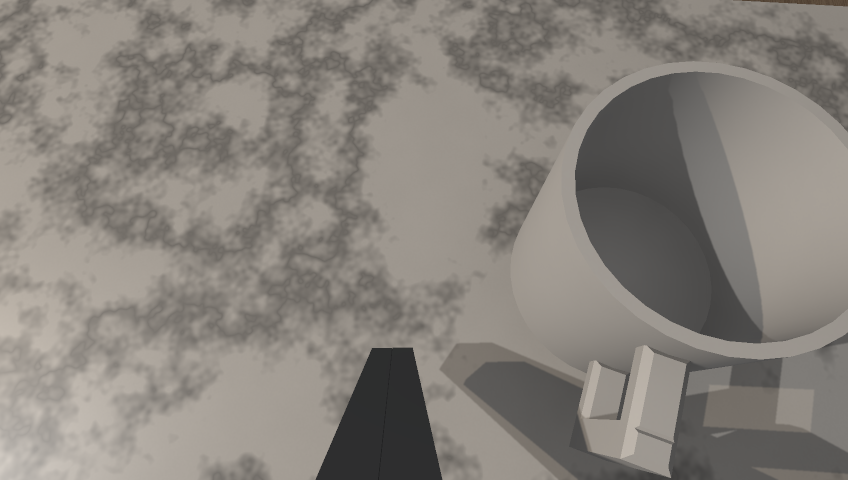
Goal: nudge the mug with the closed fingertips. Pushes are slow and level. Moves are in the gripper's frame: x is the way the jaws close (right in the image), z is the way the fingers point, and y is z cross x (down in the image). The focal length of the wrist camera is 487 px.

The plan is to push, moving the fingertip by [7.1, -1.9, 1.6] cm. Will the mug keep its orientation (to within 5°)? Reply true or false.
true

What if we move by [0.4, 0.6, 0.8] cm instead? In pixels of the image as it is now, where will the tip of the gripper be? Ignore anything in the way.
[406, 359]

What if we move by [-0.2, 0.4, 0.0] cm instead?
[388, 368]

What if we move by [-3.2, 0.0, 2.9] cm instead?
[313, 318]
